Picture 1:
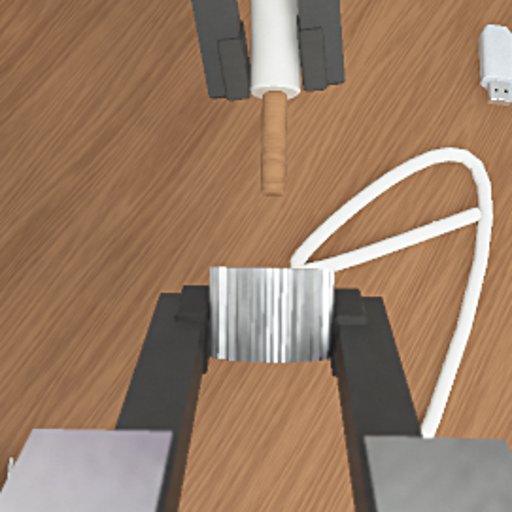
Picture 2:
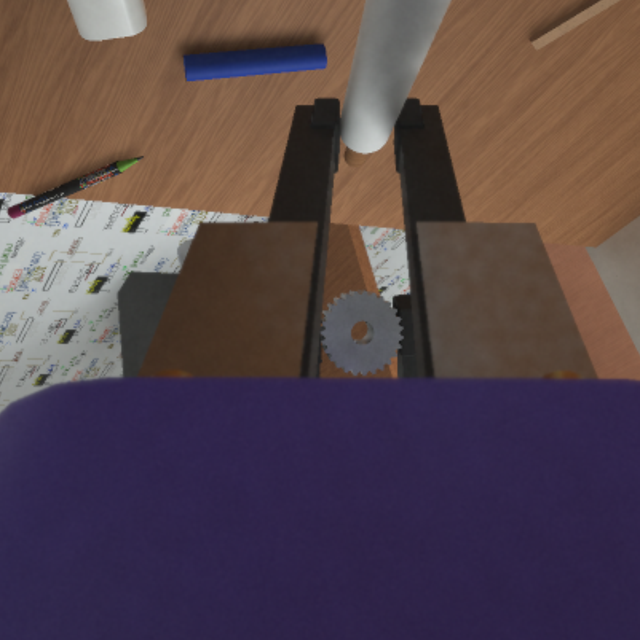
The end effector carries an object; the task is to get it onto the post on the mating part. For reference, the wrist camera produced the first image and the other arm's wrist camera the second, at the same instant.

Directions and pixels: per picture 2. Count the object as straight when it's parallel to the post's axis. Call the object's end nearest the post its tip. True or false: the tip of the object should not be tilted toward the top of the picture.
False
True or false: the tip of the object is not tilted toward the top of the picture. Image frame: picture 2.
True
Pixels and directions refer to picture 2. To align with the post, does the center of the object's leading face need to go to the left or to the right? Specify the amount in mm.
4.3 mm left
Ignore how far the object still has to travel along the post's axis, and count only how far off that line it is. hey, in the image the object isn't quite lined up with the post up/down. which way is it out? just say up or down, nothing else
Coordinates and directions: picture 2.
down
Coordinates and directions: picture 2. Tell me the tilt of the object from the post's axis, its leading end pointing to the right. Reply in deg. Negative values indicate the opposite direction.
0
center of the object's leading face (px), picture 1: (271, 268)
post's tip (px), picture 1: (272, 194)
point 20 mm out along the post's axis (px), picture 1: (271, 276)
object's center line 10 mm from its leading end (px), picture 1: (270, 320)
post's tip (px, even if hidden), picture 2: (355, 157)
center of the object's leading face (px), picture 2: (362, 333)
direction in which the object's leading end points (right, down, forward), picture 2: [0.10, -0.18, -0.98]
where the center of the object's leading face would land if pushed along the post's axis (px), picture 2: (371, 330)
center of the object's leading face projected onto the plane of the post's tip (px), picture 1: (274, 150)
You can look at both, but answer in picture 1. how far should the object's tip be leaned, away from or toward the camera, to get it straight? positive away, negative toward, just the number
+6°
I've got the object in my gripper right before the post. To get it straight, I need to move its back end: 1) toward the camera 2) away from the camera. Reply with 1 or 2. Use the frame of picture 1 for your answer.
1
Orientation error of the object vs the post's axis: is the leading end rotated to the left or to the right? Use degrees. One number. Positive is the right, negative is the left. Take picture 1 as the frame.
0
